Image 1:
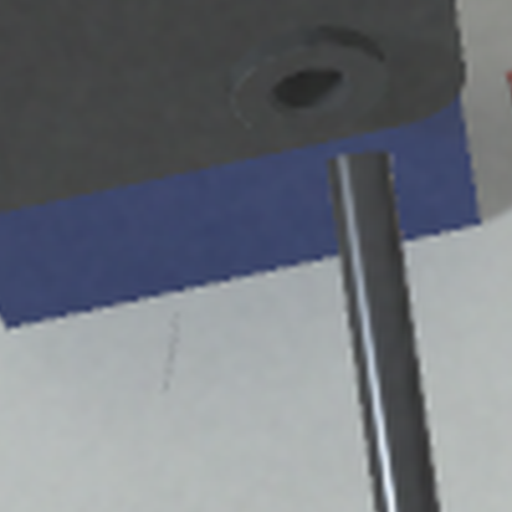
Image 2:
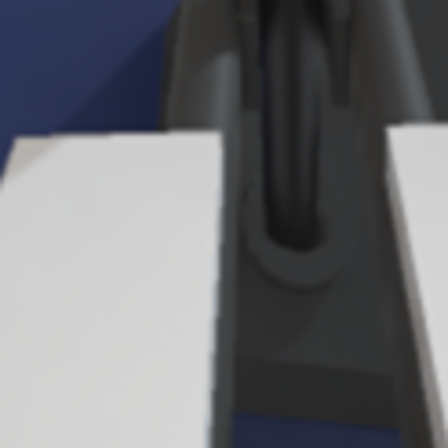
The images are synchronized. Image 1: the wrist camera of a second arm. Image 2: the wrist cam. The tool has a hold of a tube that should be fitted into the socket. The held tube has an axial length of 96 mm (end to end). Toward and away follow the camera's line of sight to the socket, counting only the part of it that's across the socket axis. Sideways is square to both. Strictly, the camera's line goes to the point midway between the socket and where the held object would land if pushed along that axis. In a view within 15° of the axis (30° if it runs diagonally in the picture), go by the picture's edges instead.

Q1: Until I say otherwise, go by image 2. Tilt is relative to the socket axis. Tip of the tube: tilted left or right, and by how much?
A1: Right by 19.7°
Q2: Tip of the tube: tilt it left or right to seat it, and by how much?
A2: Left by 19.7°
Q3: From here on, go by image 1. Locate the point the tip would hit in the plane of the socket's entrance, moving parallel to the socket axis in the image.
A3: (346, 107)
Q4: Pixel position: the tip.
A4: (357, 157)
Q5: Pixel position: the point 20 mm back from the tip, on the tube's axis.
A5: (379, 312)
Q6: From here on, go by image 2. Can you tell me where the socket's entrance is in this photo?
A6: (300, 223)
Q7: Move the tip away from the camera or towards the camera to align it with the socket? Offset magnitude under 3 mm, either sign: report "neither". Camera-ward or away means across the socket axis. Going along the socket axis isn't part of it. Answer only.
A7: Away
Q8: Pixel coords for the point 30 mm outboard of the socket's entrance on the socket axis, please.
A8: (381, 139)
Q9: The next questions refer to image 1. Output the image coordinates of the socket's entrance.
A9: (310, 93)
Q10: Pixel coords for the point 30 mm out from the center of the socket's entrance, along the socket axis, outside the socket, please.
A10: (353, 296)
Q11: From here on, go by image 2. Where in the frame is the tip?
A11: (290, 223)
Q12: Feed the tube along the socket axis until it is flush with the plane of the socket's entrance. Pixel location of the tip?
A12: (271, 243)
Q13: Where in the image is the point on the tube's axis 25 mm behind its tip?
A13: (290, 132)
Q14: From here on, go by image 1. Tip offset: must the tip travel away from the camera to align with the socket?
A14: No
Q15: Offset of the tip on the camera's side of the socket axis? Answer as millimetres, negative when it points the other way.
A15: -5.0
